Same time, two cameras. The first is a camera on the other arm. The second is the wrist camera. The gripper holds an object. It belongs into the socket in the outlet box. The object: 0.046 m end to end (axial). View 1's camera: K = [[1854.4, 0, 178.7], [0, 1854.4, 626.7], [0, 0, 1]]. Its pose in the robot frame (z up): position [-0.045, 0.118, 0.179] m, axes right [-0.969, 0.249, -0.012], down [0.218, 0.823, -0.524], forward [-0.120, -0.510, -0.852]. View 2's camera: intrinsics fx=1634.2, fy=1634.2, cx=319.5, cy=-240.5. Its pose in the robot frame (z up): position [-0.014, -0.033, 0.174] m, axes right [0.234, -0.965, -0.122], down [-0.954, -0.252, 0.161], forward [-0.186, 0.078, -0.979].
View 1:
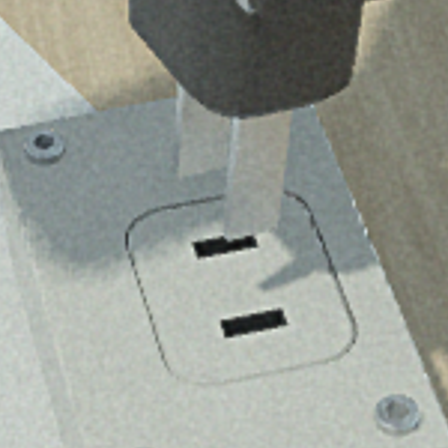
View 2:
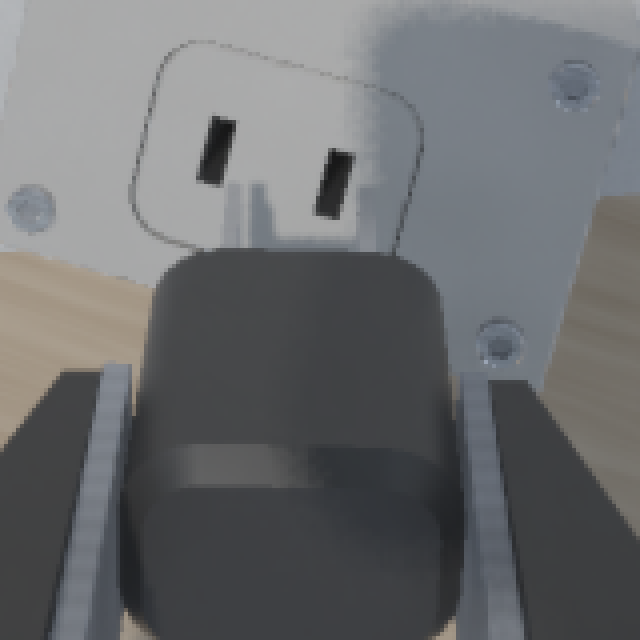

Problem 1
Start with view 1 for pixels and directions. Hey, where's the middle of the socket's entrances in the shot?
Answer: (239, 283)

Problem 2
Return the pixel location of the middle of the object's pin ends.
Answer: (223, 202)

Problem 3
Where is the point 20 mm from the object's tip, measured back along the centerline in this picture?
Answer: (238, 45)

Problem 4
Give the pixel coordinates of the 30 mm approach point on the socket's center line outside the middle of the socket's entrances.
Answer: (243, 86)

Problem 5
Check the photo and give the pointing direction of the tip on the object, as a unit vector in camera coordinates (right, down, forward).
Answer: [-0.06, 0.66, 0.75]

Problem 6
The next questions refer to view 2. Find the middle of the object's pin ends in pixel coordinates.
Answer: (299, 210)

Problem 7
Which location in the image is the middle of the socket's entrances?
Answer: (275, 167)

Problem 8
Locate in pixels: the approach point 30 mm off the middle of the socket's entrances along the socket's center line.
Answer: (223, 309)

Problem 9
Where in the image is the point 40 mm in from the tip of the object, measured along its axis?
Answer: (291, 515)

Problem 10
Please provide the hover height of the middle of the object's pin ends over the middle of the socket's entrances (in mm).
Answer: 9.8 mm

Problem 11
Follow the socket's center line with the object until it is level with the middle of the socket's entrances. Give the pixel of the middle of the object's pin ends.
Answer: (312, 169)

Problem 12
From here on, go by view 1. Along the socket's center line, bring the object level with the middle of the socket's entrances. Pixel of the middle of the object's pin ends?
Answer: (223, 261)

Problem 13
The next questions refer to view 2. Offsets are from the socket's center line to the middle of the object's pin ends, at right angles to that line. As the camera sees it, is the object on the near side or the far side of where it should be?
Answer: the near side

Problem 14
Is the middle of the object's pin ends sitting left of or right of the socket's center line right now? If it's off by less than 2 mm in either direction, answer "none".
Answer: right

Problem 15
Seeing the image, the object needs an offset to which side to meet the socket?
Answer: The left

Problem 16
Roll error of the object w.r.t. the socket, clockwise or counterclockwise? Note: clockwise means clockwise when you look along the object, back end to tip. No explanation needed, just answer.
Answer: counterclockwise

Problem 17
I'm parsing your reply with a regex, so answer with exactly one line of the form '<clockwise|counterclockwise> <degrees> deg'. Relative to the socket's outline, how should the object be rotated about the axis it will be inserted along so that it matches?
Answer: clockwise 12 deg

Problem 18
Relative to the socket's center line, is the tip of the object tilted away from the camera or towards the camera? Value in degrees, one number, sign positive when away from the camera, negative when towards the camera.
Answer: -6

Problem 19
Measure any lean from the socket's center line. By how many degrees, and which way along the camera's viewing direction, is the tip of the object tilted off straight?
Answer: 6° toward the camera

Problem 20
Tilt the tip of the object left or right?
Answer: Right

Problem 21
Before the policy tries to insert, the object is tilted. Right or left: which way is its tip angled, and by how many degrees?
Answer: Left, 9 degrees
